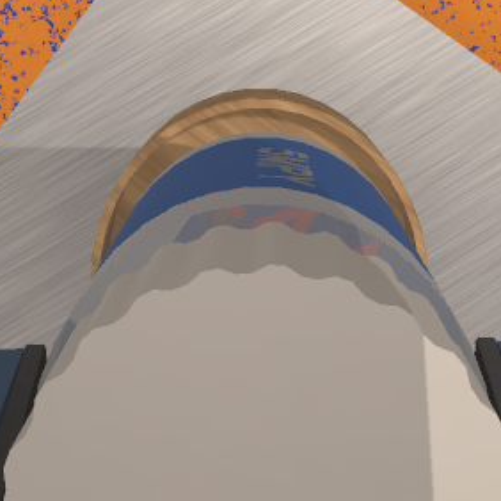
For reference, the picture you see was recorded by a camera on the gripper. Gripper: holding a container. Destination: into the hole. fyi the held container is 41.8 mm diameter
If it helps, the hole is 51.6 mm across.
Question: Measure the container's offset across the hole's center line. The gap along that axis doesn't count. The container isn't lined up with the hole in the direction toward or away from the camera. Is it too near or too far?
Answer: Too near
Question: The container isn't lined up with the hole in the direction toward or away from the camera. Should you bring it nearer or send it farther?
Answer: Farther
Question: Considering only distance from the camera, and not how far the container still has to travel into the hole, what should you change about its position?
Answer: Move it farther from the camera
